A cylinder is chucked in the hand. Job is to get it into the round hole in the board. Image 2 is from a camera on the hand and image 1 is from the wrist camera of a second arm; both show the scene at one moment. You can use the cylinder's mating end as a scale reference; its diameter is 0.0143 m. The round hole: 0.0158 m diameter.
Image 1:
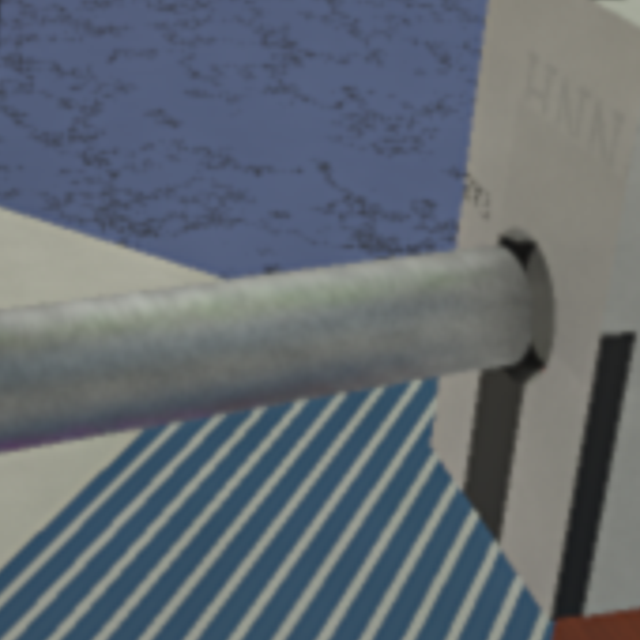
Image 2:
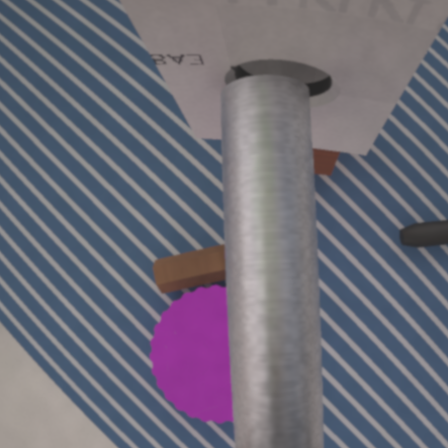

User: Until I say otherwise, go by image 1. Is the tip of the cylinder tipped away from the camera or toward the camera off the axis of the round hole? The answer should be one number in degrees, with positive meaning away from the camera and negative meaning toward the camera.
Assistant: 8

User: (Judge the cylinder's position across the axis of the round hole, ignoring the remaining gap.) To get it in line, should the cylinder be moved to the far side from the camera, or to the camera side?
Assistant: To the camera side, 2.9 mm.

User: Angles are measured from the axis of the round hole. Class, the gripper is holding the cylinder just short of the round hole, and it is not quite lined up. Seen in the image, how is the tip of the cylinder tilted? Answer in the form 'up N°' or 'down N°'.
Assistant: up 4°

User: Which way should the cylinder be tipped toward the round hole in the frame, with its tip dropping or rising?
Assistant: dropping

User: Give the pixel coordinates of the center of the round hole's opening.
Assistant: (519, 306)

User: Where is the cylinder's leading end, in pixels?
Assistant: (499, 305)

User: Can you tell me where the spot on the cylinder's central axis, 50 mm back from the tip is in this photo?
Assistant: (90, 367)

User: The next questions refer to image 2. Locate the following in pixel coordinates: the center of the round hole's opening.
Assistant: (282, 86)

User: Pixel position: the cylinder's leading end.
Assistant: (264, 93)

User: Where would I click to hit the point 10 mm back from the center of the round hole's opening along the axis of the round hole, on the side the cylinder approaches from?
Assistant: (275, 141)

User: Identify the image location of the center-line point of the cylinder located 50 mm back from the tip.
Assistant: (277, 401)

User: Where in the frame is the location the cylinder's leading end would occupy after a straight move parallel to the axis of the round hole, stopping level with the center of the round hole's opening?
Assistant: (265, 87)

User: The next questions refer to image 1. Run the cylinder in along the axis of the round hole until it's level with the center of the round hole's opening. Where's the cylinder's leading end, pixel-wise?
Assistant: (508, 304)

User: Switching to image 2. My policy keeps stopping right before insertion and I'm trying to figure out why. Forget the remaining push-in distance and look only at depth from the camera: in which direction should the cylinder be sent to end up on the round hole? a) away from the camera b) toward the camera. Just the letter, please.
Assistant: b
